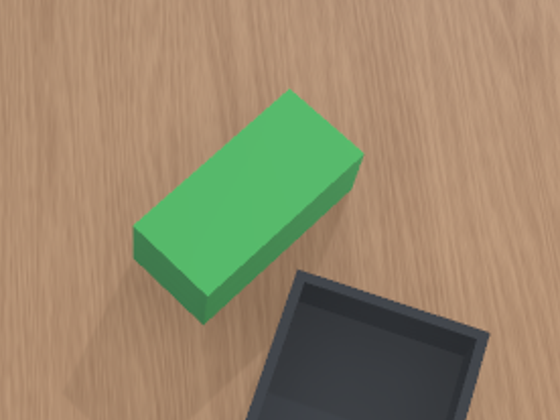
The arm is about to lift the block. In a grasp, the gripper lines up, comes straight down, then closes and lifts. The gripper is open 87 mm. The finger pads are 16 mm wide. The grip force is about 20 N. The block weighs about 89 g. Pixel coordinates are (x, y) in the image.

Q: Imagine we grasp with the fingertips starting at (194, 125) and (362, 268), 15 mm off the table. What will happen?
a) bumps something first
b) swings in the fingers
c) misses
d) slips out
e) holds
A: e
